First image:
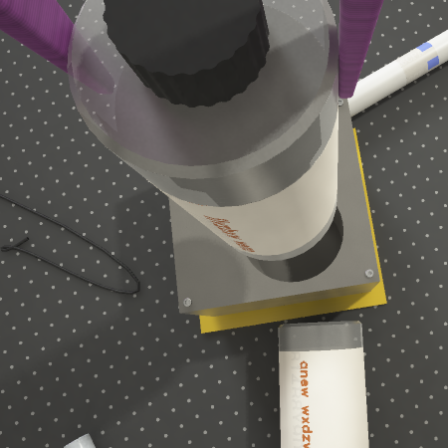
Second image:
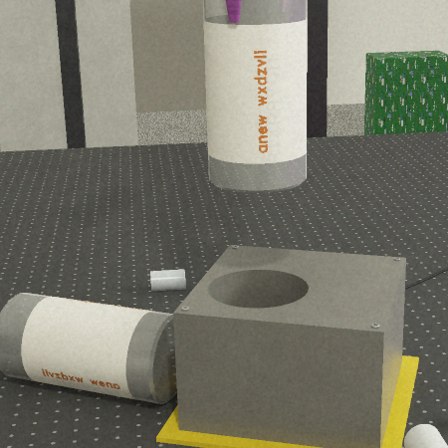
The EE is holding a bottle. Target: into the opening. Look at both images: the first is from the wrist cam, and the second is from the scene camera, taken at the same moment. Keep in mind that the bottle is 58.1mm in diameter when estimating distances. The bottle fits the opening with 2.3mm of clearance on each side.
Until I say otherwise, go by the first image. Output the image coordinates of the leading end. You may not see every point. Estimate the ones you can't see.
(274, 199)

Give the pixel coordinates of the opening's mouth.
(292, 230)

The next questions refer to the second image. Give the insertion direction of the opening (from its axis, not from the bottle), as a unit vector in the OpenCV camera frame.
[0.01, 0.94, 0.33]

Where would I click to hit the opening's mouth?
(258, 287)

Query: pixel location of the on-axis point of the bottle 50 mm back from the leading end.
(256, 96)

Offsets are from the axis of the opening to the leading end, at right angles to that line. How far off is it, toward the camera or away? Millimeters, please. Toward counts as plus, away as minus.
-1.7 mm

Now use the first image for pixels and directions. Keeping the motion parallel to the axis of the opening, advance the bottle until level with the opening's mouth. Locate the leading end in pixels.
(289, 230)

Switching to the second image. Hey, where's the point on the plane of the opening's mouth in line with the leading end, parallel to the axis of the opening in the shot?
(259, 286)

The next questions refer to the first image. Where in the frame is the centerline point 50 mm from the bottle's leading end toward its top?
(255, 160)

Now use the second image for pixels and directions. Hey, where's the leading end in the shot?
(257, 180)

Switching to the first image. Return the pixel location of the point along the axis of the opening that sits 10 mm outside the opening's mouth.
(290, 227)

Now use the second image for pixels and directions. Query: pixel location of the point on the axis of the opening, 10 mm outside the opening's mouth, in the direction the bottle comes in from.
(257, 272)

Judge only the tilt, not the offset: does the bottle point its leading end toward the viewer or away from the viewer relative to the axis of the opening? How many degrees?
0°

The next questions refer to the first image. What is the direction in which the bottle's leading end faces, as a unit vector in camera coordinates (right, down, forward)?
[0.01, 0.19, 0.98]
